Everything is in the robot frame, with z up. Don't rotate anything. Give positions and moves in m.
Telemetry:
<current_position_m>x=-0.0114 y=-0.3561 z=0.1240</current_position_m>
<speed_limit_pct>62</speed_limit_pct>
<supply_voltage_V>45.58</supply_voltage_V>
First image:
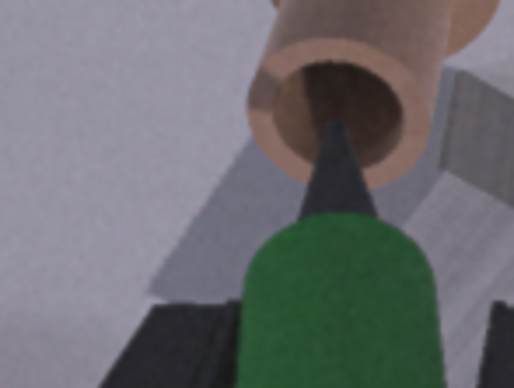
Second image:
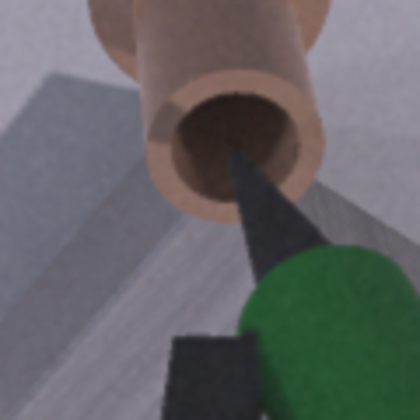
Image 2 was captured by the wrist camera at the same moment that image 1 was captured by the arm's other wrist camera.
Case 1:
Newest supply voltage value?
45.58 V

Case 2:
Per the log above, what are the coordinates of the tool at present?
x=-0.0114 y=-0.3561 z=0.1240
